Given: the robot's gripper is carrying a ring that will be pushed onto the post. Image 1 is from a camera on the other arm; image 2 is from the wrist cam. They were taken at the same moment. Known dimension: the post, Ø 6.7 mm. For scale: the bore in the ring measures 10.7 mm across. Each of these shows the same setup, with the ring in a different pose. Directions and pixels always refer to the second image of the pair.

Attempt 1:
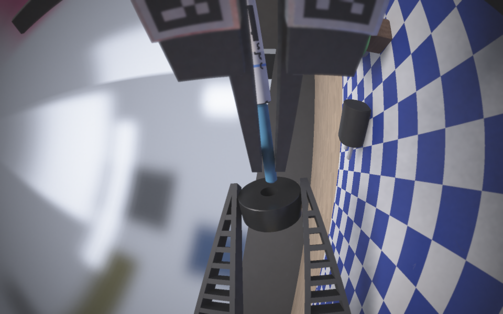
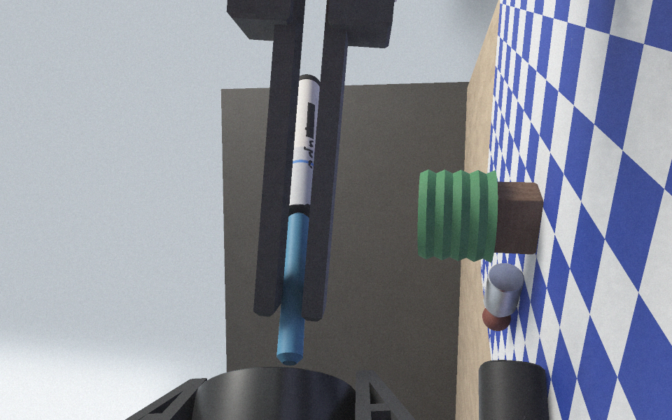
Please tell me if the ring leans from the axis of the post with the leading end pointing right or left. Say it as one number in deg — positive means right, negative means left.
-1

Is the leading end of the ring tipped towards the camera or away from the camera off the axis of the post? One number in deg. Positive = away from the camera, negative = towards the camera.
+4

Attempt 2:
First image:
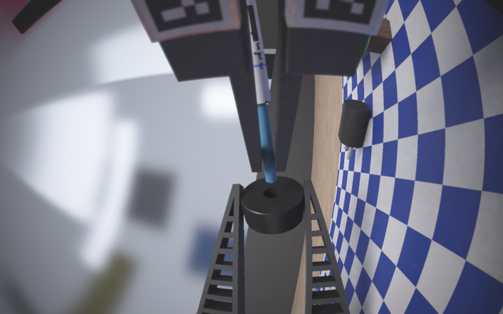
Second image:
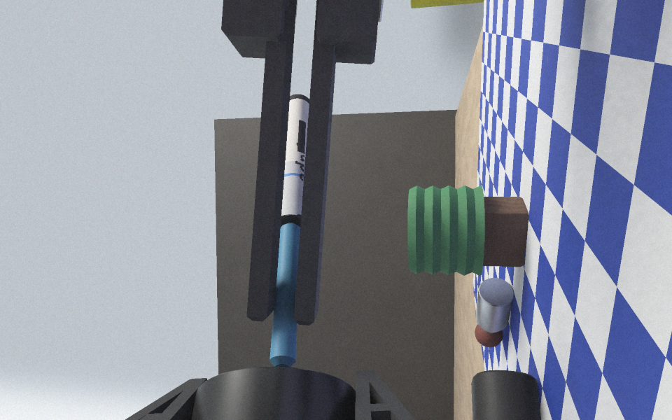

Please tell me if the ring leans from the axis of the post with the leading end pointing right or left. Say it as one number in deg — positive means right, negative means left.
0

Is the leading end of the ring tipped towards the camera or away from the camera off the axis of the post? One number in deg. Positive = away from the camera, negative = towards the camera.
0

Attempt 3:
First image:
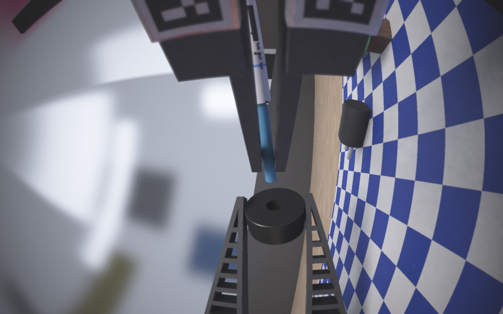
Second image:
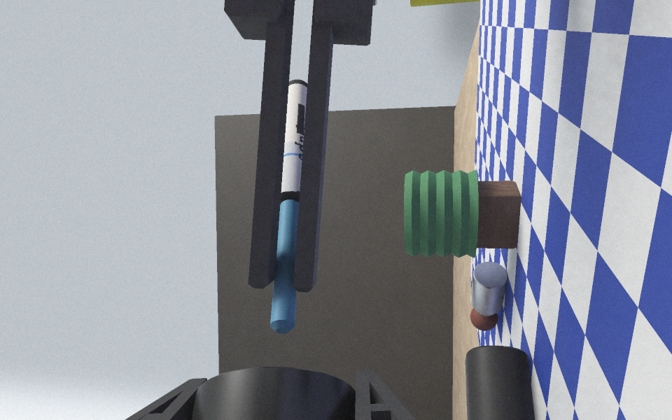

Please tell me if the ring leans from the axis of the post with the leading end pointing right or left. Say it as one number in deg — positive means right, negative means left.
0

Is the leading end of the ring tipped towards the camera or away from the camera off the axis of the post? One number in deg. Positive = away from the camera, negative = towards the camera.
0

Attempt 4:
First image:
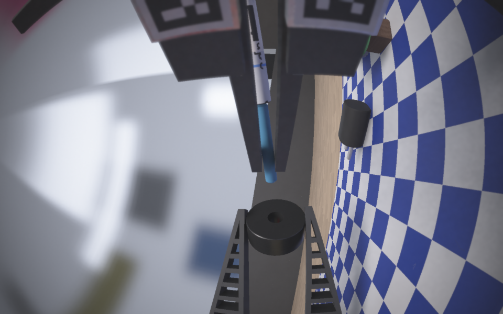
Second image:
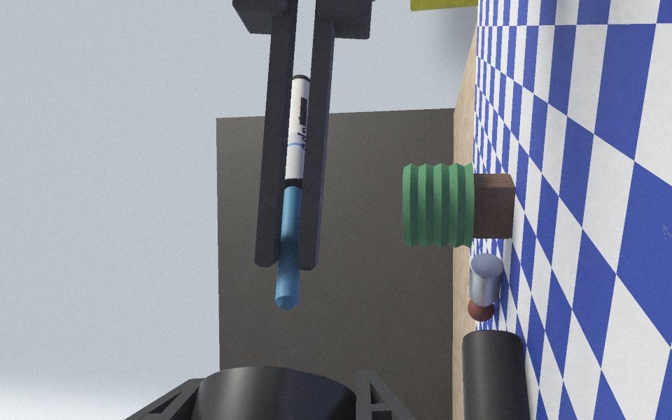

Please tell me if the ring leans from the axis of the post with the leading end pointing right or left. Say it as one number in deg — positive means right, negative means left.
+4

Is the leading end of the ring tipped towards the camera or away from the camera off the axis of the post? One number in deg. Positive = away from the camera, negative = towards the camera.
-1

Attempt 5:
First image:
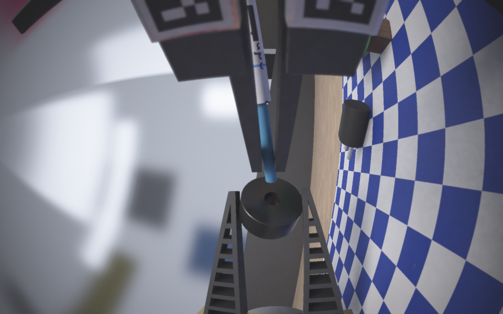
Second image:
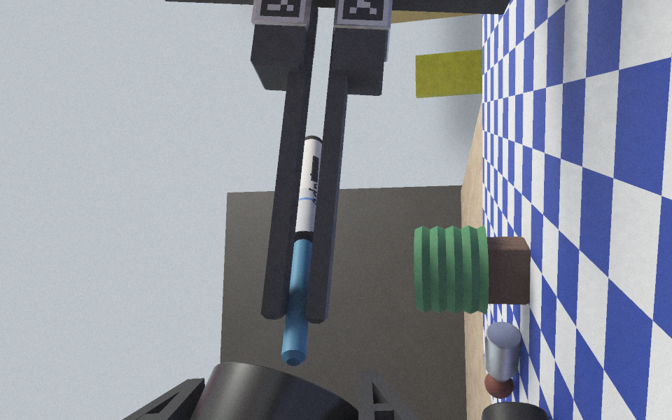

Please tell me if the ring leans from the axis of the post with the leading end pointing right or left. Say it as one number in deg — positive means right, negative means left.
+15

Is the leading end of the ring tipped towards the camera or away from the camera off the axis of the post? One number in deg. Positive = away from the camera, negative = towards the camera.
-15

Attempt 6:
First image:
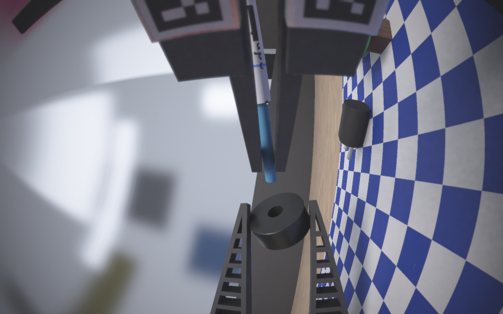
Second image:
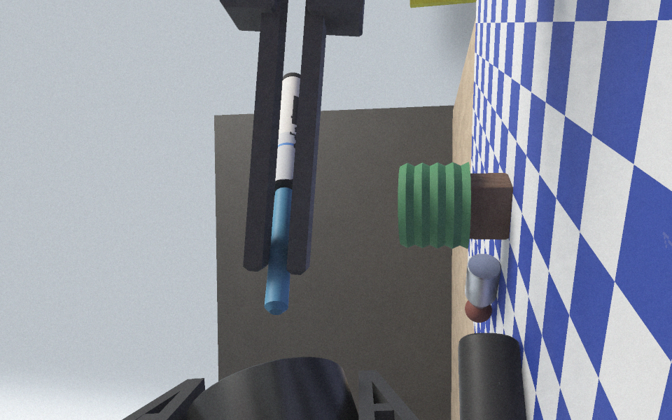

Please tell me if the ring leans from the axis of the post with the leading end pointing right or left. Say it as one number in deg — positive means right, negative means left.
-16

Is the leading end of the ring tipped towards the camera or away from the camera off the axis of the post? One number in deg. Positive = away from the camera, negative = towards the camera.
+4
